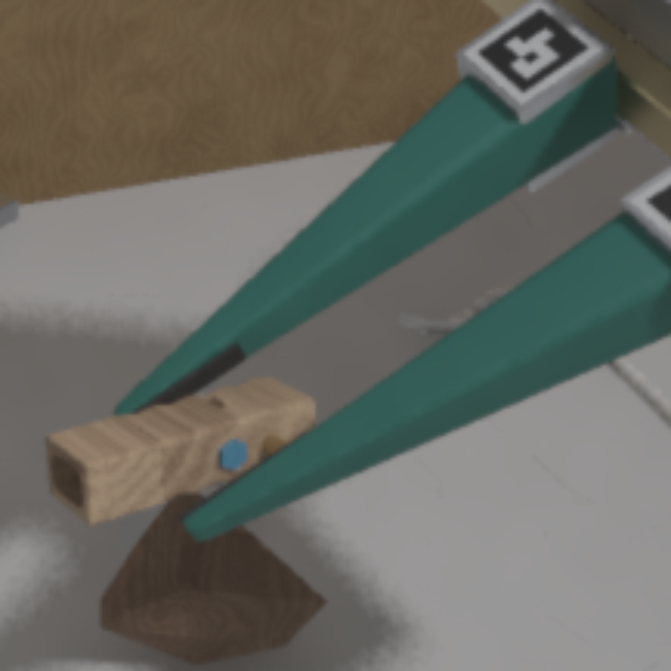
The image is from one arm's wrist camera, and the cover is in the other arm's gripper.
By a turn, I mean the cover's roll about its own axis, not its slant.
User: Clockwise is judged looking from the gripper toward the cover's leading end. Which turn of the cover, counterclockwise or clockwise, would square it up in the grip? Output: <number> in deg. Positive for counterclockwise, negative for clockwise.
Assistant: 28
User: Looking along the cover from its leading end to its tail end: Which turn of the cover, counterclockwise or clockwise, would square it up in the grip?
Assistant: clockwise
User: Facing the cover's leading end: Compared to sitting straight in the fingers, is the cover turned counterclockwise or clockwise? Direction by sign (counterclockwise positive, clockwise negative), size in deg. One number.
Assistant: 28
